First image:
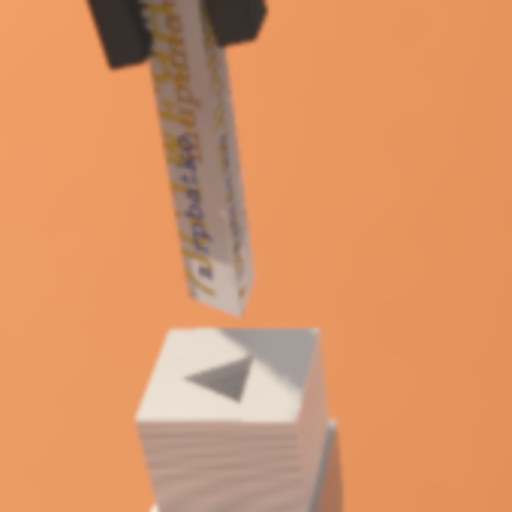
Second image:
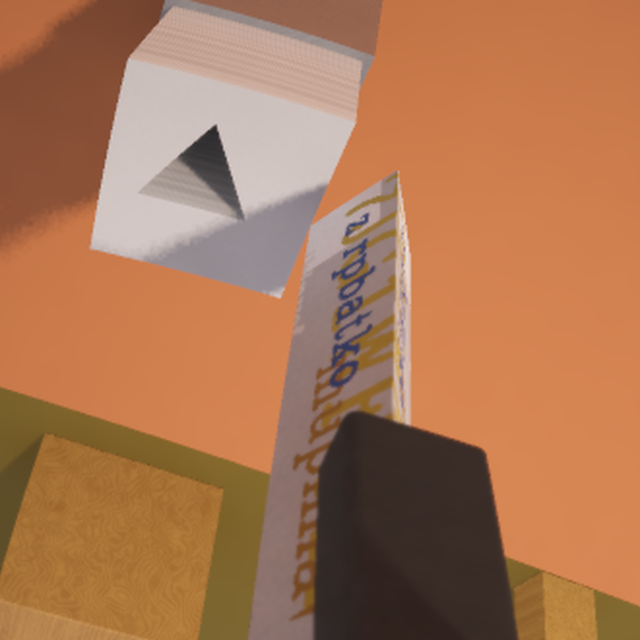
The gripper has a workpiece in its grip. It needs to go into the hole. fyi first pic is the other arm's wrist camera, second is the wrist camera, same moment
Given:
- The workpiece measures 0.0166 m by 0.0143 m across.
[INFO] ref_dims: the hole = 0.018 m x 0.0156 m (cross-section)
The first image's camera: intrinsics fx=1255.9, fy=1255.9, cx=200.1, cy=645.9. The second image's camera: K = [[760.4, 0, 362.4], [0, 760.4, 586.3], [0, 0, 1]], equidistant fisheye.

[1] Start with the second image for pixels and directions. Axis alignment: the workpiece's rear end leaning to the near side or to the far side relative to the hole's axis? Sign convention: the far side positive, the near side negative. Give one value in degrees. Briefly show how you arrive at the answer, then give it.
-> If it were straight, the workpiece would be seen about 31° from end-on
It's seen about 32° from end-on
Its rear end leans 32 - 31 = 1° to the far side, so its tip points to the near side
Answer: 1
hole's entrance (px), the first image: (225, 378)
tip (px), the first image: (228, 298)
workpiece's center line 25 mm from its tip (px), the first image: (214, 200)
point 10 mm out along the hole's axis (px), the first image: (218, 340)
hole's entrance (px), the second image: (198, 180)
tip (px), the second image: (373, 218)
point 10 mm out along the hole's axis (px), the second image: (185, 212)
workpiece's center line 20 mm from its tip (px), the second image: (367, 296)
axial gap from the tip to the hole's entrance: 2.8 mm
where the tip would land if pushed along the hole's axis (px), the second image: (373, 208)
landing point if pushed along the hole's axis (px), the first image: (230, 309)
